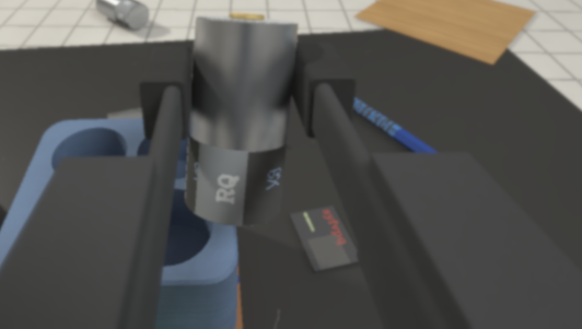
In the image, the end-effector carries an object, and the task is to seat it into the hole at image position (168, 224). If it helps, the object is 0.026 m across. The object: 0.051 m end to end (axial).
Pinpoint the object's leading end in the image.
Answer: (232, 202)

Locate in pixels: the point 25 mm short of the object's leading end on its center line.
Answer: (239, 113)

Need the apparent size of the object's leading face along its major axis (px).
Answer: 95

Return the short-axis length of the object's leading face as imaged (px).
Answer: 44

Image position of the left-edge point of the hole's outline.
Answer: (123, 227)

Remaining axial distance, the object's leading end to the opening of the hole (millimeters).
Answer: 21 mm

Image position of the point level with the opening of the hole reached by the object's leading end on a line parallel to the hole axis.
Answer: (232, 247)

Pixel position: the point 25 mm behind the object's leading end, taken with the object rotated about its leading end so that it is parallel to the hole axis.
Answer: (232, 134)

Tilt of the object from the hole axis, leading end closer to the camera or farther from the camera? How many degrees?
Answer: 25° closer

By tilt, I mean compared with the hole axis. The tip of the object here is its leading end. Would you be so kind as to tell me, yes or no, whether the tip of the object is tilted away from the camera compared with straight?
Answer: No

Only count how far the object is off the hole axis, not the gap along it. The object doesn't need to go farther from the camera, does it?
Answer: Yes, it does.

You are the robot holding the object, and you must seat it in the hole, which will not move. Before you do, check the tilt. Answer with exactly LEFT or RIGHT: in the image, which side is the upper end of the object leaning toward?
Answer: RIGHT

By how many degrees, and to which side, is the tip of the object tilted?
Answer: 7° to the left

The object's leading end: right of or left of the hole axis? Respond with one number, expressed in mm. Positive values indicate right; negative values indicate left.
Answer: +19
